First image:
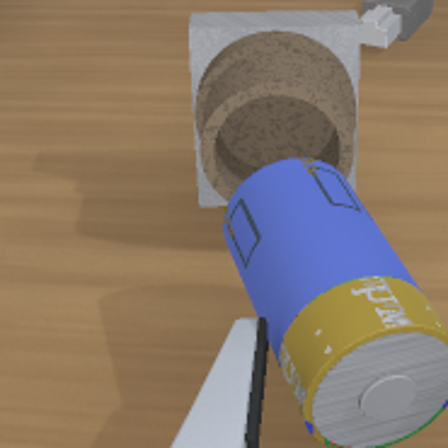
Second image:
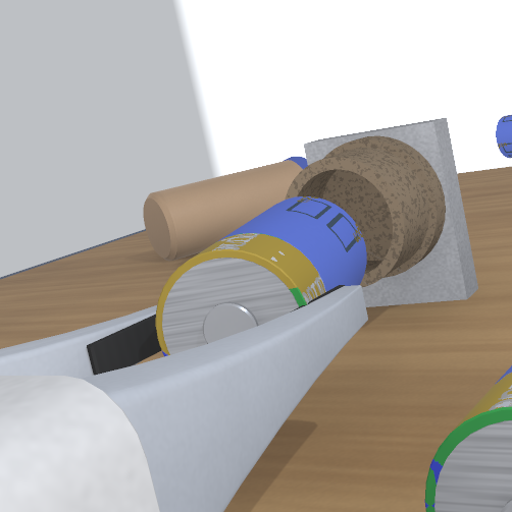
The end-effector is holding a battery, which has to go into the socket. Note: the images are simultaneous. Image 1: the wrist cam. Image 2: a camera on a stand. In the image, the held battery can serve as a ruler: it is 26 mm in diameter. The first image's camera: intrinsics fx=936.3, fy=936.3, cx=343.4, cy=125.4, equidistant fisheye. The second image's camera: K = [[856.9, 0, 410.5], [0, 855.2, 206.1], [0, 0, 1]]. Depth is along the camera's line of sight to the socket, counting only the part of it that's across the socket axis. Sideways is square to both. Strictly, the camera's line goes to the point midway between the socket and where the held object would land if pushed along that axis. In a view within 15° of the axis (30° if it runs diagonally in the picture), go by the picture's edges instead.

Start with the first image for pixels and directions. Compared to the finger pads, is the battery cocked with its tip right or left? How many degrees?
20° left
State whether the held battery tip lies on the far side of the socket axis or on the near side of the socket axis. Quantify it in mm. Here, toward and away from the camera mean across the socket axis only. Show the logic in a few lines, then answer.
The first image: tip at [288, 216], socket at [277, 152]
The second image: tip at [308, 254], socket at [341, 223]
Let g be the gap along the axis, d the offset away from the first image's camera, and s the offset to the right in the first image
s ≈ 1.7 mm
In the first image it looks 12.3 mm out along the axis: 0.49 g + 0.87 d - 0.01 s = 12.3
In the second image it looks 2.7 mm across the axis (down is positive): 0.96 d + 0.27 s = 2.7
Solving: g = 21.0 mm, d = 2.3 mm
Answer: 2.3 mm to the far side
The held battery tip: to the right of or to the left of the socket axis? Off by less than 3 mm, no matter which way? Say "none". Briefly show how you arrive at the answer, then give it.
Tip at [288, 216], socket at [277, 152]
Gap along the axis ≈ 20.7 mm
Pushed straight in, it lands at [285, 161]
Its miss has a component of 7.9 px right
Scale that way ≈ 4.78 px/mm
Offset = 7.9 / 4.78 = 1.7 mm
Answer: none
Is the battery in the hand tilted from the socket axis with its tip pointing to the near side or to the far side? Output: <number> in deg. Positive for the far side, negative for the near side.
-1
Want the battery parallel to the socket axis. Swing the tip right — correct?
yes
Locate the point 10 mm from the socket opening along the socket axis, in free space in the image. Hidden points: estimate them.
[278, 177]
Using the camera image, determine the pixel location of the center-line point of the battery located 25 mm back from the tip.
[331, 295]
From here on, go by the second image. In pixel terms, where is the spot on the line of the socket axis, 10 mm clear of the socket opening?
[322, 233]
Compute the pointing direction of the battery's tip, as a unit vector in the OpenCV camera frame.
[0.13, -0.18, 0.98]
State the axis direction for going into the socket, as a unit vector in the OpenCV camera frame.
[0.38, -0.21, 0.90]
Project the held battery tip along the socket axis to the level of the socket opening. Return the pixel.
[350, 232]
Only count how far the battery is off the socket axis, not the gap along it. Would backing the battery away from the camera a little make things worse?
No
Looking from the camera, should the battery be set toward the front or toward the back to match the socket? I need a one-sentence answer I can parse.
It should be set toward the back.
